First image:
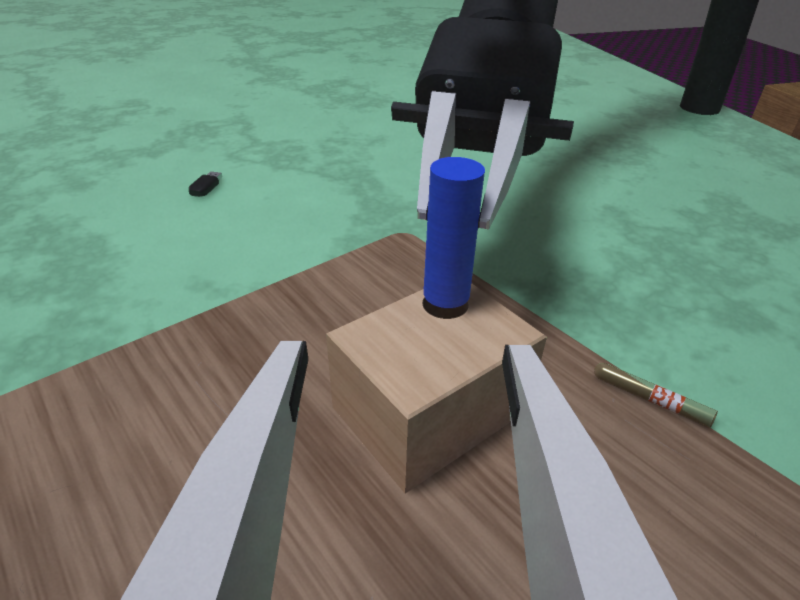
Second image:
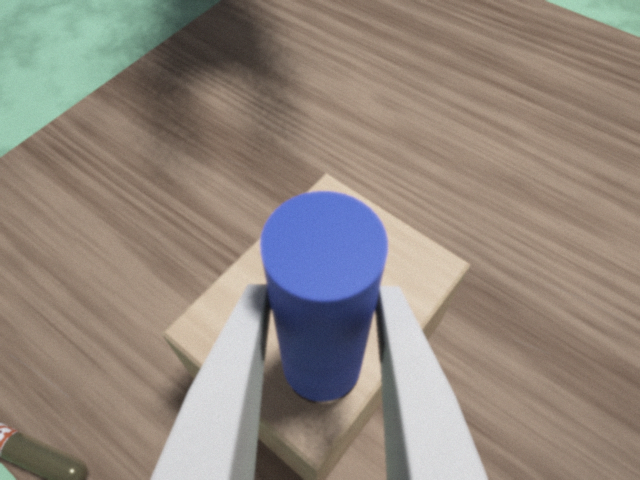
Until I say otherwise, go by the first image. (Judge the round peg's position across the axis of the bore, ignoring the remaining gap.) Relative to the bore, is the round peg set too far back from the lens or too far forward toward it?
Too far back from the lens, 1 mm.

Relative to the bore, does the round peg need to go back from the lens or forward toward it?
Forward toward the lens, 1 mm.
